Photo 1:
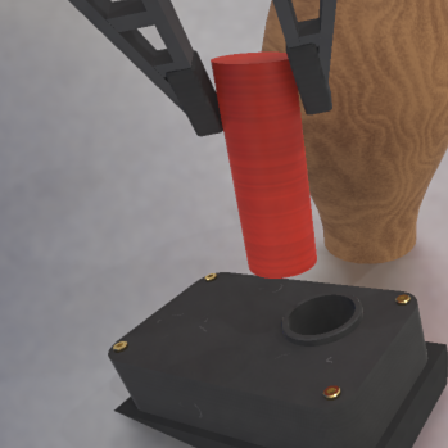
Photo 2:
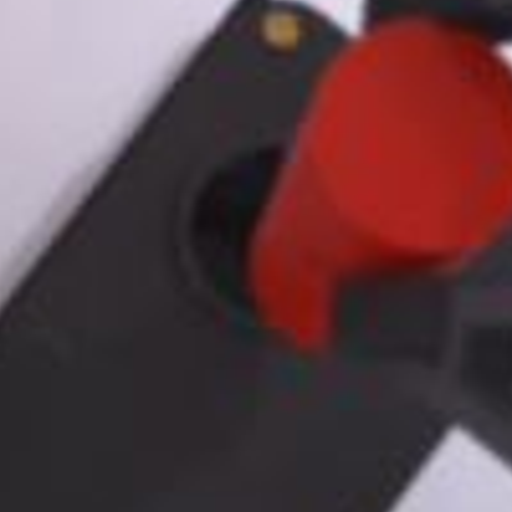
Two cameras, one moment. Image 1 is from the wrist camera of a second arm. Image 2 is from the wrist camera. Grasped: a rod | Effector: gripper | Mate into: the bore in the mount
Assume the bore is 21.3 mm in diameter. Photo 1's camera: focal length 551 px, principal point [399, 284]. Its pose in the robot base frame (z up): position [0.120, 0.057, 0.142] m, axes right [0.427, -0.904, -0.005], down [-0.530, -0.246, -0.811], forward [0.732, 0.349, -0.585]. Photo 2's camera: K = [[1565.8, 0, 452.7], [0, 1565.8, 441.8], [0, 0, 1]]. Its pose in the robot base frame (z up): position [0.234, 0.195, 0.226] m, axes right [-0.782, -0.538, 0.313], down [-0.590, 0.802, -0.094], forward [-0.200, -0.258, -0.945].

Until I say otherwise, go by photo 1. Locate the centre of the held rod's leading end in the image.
[283, 261]

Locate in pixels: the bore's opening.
[321, 314]

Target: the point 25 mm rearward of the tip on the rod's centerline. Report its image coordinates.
[270, 174]

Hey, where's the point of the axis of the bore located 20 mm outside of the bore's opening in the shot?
[304, 257]

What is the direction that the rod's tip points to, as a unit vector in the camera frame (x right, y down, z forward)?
[0.03, 0.86, 0.50]

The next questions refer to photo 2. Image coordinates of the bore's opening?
[275, 232]

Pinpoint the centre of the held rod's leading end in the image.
[333, 268]

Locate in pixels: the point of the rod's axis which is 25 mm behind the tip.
[370, 216]

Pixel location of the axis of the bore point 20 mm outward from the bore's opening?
[293, 218]

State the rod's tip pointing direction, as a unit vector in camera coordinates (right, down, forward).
[-0.22, 0.09, 0.97]

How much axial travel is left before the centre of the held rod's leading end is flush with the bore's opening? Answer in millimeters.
22.2 mm

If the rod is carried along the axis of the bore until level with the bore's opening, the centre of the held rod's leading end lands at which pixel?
[310, 277]

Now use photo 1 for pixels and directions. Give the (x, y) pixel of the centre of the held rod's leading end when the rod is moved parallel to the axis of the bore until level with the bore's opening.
[303, 326]

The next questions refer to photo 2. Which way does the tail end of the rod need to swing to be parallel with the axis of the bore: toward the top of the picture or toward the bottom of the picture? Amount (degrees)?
8° down

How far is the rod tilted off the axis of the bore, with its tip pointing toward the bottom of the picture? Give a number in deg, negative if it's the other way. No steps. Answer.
8

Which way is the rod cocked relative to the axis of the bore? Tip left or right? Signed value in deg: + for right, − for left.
-1

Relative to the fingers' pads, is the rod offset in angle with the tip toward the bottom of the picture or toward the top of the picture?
Down

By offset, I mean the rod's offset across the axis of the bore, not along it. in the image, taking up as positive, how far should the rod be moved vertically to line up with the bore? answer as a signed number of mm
+5.6 mm

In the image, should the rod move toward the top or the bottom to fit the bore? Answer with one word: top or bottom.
top

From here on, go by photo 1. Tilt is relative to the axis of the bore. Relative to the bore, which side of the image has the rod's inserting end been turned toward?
Left
